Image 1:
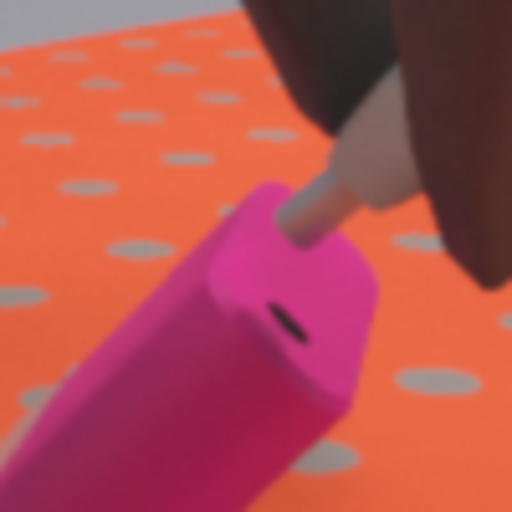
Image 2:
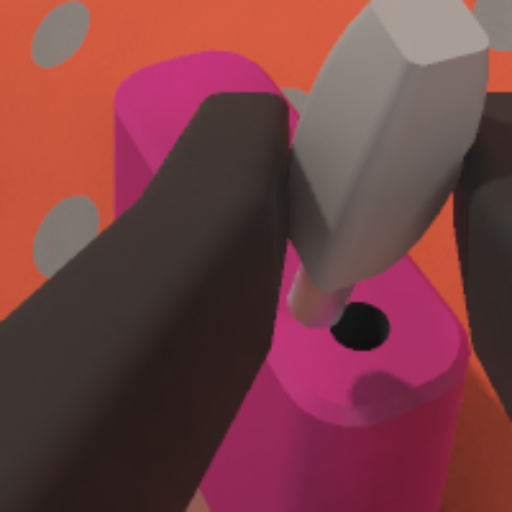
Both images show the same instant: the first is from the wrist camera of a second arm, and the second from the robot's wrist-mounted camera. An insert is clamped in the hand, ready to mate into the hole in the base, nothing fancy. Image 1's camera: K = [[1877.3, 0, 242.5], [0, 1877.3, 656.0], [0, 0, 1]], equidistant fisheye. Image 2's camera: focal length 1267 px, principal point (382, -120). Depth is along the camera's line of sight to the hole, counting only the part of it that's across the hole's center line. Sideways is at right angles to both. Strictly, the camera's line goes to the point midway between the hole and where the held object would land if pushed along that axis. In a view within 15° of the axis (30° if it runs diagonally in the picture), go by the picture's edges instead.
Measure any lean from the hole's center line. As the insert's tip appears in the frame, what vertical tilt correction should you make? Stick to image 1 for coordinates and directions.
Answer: Tip tilted down
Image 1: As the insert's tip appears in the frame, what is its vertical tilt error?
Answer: Tip tilted up
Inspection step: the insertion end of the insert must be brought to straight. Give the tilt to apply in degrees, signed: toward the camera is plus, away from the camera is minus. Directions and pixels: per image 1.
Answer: 13°
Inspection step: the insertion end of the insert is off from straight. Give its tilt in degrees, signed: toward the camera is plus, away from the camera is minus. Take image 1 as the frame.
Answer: -13°
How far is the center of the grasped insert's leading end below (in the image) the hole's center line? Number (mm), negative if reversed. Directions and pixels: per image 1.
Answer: -6
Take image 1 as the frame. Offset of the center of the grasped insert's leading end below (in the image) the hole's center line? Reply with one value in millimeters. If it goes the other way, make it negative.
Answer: -6
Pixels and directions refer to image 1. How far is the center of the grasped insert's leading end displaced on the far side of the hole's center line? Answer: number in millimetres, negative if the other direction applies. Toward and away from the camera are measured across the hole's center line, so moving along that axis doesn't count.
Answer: -2
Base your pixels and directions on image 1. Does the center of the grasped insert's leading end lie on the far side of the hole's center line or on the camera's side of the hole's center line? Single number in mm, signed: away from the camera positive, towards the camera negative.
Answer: -2
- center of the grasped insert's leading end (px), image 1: (293, 230)
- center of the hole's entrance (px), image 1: (288, 323)
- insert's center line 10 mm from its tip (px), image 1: (364, 170)
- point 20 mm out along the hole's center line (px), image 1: (431, 187)
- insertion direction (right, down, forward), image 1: [-0.69, 0.61, 0.40]
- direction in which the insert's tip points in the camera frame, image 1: [-0.67, 0.47, 0.58]
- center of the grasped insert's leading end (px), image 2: (315, 304)
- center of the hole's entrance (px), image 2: (359, 326)
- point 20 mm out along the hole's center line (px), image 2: (380, 175)
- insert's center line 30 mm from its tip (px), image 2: (399, 98)
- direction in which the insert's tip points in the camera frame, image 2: [-0.25, 0.75, 0.61]
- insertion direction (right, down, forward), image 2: [-0.10, 0.87, 0.48]
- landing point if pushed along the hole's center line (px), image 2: (309, 359)
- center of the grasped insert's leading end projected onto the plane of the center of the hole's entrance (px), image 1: (240, 282)
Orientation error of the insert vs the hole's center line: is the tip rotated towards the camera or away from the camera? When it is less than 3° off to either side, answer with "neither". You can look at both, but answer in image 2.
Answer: away
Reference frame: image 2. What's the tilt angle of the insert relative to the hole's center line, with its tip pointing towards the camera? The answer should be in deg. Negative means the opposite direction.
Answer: -9
